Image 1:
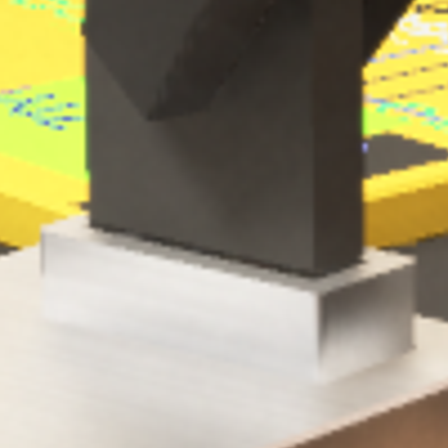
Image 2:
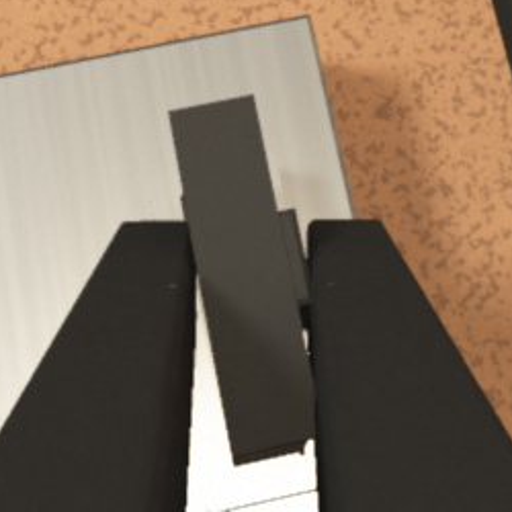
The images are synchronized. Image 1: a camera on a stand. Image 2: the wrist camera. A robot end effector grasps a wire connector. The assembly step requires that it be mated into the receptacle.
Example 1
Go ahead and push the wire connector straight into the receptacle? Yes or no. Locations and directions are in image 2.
Yes. It's lined up and straight, so guide it straight in.
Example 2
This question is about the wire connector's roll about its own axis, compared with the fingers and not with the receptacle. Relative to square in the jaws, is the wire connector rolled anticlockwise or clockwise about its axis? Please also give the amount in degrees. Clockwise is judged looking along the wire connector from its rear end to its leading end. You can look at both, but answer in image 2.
11° anticlockwise
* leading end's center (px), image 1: [225, 241]
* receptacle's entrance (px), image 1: [225, 244]
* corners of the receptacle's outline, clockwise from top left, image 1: [83, 227], [139, 208], [370, 261], [314, 280]
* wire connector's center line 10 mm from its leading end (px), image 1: [222, 103]
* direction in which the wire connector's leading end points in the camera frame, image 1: [0.02, 0.96, 0.28]
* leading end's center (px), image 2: [241, 321]
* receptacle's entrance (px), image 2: [241, 321]
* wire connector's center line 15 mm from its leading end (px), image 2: [242, 291]
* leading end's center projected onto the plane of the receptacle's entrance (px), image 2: [241, 321]
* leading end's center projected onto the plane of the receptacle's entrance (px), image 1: [225, 244]
